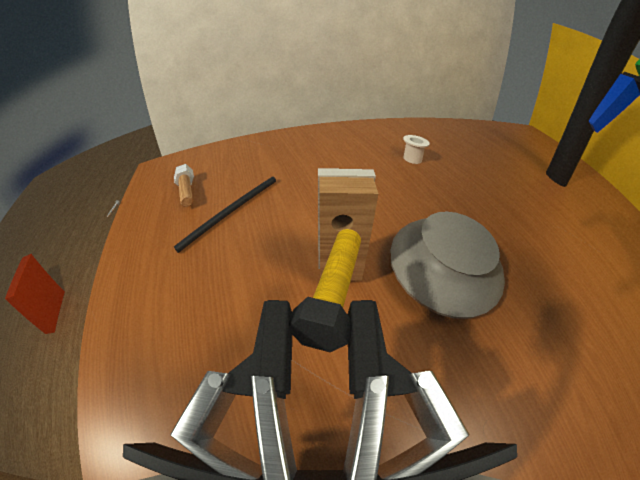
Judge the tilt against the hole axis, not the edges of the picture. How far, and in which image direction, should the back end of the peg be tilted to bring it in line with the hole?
15° to the right
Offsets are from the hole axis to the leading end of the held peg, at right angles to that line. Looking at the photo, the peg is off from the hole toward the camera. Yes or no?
Yes
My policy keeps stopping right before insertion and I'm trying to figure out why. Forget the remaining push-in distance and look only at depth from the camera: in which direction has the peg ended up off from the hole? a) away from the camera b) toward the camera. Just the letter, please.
b
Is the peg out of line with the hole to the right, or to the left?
right
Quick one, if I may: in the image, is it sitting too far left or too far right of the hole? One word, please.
right
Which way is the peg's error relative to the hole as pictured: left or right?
Right
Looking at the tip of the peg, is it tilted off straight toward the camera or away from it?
Away
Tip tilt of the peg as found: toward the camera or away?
As found, the tip is tilted 9° away from the camera.
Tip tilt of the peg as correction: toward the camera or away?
As correction, the tip should be tilted 9° toward the camera.
